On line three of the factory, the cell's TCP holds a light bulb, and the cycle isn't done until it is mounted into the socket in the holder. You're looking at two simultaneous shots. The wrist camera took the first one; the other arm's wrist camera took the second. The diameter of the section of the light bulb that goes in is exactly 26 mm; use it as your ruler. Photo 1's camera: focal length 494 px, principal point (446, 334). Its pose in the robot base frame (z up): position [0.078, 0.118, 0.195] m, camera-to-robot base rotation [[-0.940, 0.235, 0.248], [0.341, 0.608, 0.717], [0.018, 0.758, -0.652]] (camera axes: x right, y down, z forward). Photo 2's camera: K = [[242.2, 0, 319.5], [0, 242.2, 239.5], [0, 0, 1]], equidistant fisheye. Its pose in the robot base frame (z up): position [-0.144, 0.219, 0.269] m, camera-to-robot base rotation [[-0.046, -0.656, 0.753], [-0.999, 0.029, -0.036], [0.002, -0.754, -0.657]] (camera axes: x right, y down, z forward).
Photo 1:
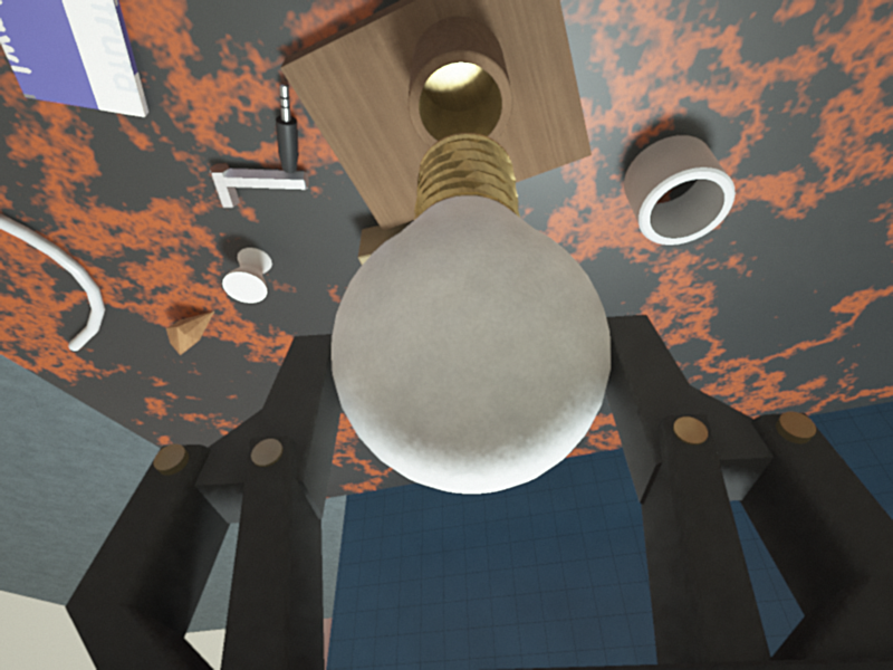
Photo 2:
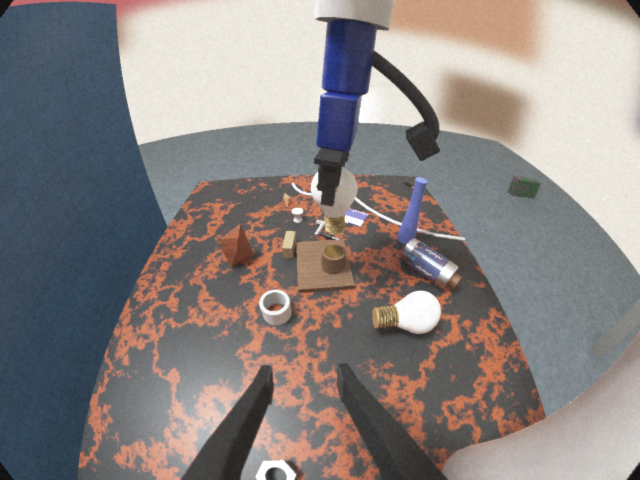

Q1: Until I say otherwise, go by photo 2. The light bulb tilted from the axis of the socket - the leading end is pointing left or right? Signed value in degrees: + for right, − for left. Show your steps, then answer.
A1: Leading end at (335, 229)
30 mm back along its center line: (334, 209)
If it were straight, that would be at (336, 209)
The difference has a component of 1.4 px left
At about 0.83 px/mm, that's 1.4 / 0.83 = 1.7 mm
Its back end leans asin(1.7 / 30) = 3° that way, so its leading end points right
Answer: +3
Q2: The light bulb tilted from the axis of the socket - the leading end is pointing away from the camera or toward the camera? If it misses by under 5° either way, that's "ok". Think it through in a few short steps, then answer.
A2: If it were straight, the light bulb would be seen about 52° from end-on
It's seen about 54° from end-on
Its back end leans 54 - 52 = 2° away from the camera, so its leading end points toward the camera
Answer: ok
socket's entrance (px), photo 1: (460, 107)
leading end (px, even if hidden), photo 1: (465, 174)
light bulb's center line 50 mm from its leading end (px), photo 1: (468, 321)
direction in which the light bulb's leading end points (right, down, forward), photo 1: [0.01, -0.80, 0.60]
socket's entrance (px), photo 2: (333, 251)
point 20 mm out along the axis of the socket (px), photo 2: (334, 240)
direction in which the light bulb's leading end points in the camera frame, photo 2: [0.05, 0.78, 0.62]
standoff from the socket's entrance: 38.7 mm
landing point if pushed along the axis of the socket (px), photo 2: (333, 251)
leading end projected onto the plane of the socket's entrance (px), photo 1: (460, 107)
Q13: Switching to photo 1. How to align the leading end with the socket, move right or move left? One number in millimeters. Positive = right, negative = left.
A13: 0.0
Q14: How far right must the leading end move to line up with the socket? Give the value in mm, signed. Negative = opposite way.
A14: 0.0
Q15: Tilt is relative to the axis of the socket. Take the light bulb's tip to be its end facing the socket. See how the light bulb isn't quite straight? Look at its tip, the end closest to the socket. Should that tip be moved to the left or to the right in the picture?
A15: Left
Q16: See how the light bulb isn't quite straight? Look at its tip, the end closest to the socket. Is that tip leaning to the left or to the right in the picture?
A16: Right
